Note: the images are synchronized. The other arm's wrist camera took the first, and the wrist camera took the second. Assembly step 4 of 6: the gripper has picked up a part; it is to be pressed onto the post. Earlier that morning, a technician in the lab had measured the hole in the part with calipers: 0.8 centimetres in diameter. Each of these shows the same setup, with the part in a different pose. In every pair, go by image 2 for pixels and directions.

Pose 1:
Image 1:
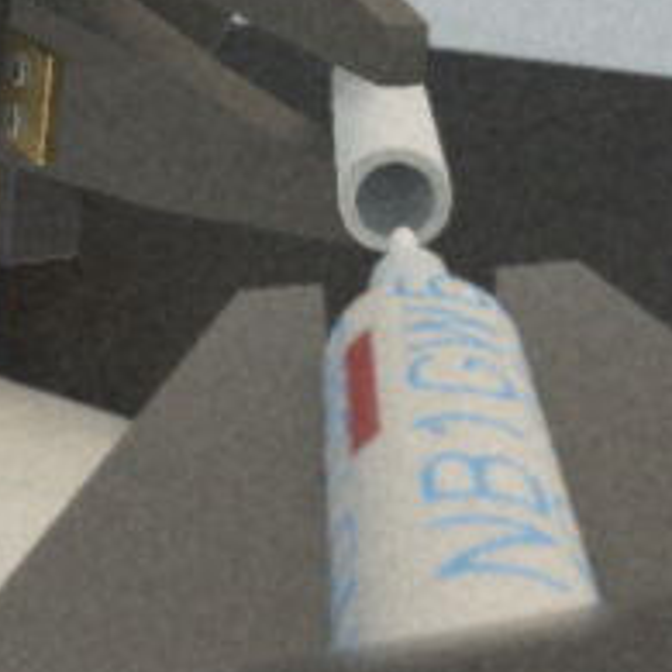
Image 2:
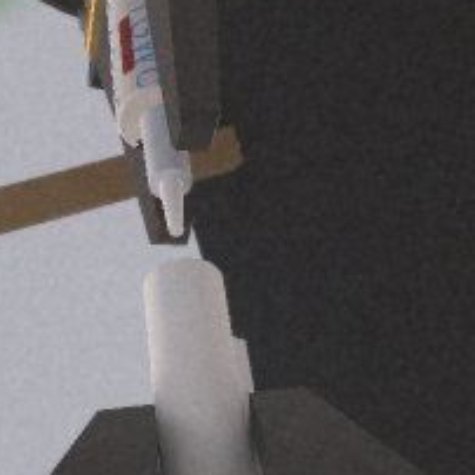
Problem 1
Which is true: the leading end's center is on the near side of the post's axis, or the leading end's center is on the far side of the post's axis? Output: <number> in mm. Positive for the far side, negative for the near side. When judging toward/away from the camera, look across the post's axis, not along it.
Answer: 0.0
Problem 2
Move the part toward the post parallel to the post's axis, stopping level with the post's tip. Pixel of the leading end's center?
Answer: [176, 231]

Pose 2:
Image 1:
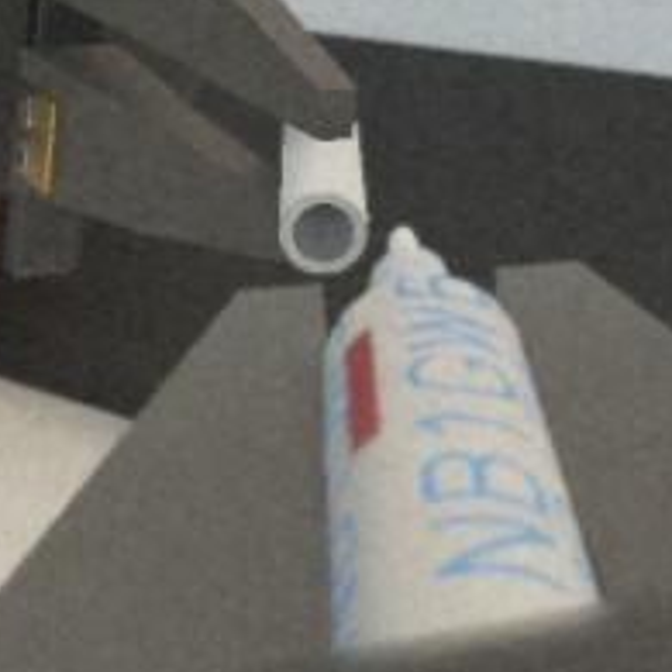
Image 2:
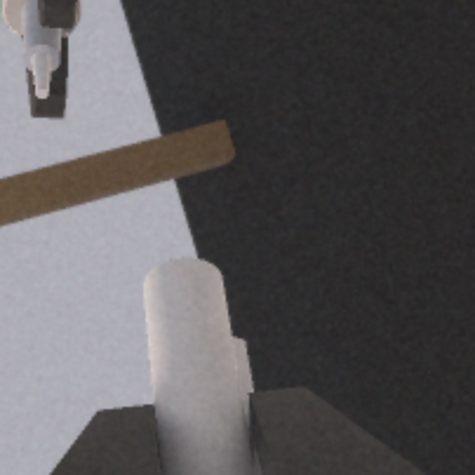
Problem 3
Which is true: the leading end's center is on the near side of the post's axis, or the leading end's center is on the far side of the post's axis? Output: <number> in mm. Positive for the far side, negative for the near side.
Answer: -5.1
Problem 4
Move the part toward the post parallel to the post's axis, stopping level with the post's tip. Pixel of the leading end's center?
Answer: [154, 65]

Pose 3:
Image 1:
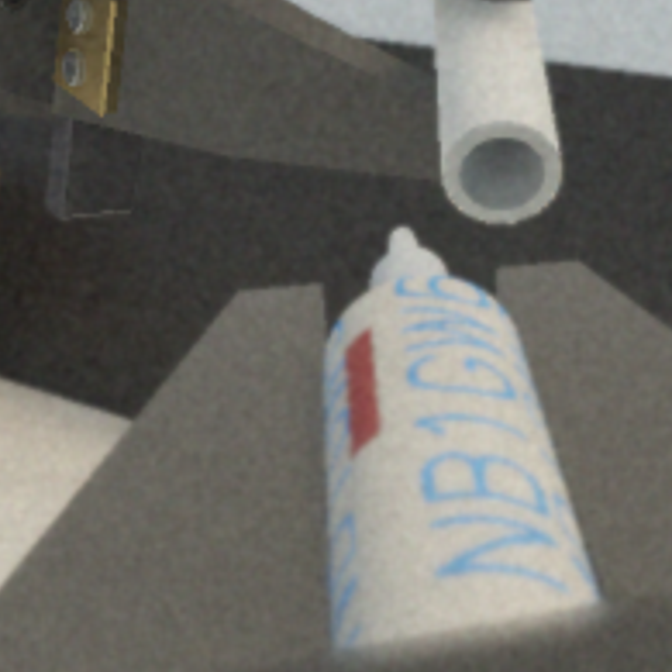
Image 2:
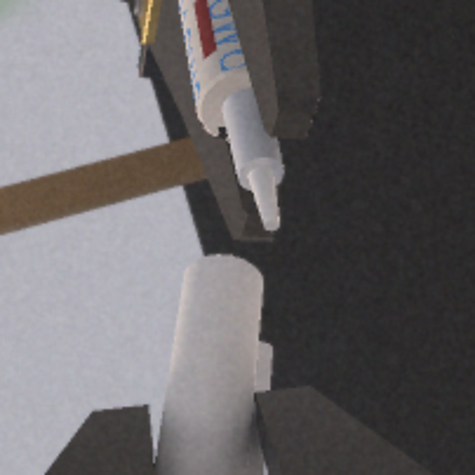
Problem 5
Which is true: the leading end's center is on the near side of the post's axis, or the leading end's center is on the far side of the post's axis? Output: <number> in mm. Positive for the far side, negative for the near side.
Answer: 7.6
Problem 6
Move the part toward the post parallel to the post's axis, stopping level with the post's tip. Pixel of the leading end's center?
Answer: [222, 271]

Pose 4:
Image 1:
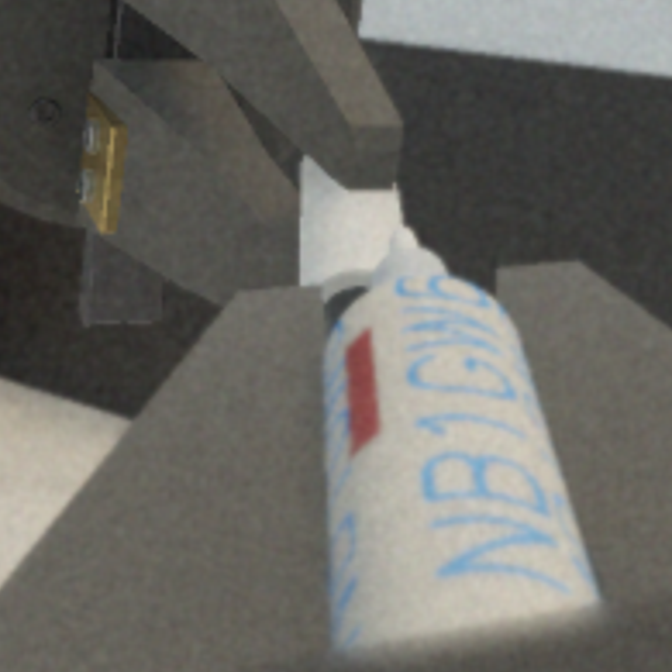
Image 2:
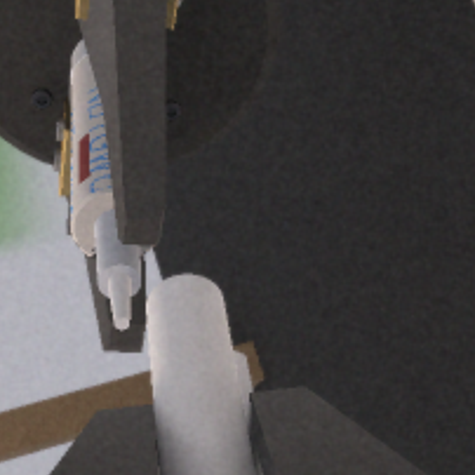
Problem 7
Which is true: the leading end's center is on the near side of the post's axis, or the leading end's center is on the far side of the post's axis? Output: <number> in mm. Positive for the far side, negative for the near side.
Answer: -2.8
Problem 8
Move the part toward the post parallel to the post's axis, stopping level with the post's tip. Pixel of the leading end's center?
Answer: [184, 302]
